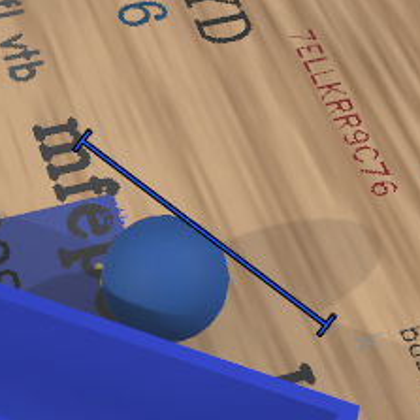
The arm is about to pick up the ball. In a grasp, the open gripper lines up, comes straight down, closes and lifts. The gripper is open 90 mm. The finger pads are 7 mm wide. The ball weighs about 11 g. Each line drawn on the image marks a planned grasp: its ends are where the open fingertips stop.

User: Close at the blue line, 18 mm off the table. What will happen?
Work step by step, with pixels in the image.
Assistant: Open fingertips: (82, 140) and (326, 325)
Way in: clear.
The fingers overlap it by 7 mm from their tips.
They only catch its edge, so the first finger pushes it aside.
Answer: A finger catches its edge, and pushes it aside.
